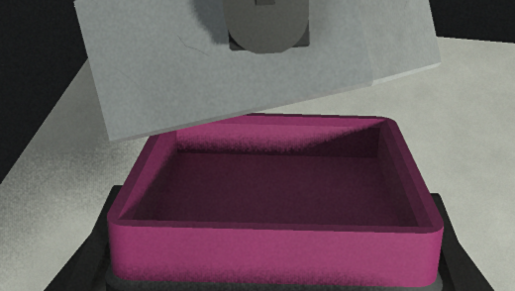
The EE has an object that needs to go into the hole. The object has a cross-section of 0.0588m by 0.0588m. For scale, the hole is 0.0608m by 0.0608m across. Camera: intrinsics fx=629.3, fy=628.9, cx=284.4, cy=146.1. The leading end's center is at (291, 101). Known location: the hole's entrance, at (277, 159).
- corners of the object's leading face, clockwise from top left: (116, 143), (244, 110), (438, 66), (371, 85)
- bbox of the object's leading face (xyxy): [116, 66, 438, 143]
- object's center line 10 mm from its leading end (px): (281, 59)
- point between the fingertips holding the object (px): (272, 22)
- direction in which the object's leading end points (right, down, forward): [0.23, 0.97, 0.08]
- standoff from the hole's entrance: 18.0 mm
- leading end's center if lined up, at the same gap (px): (279, 91)
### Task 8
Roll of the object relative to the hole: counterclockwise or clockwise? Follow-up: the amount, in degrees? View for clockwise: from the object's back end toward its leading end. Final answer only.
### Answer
24 degrees clockwise
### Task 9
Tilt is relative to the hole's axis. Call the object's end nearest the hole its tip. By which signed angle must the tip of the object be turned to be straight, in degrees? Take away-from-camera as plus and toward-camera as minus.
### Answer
+18°
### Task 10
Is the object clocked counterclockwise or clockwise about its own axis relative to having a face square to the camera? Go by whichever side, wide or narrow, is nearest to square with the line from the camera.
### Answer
clockwise
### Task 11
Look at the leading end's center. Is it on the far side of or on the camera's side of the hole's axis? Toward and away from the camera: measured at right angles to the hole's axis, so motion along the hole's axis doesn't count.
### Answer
camera's side
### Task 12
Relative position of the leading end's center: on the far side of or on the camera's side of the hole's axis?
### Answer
camera's side
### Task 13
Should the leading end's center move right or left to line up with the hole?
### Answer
left
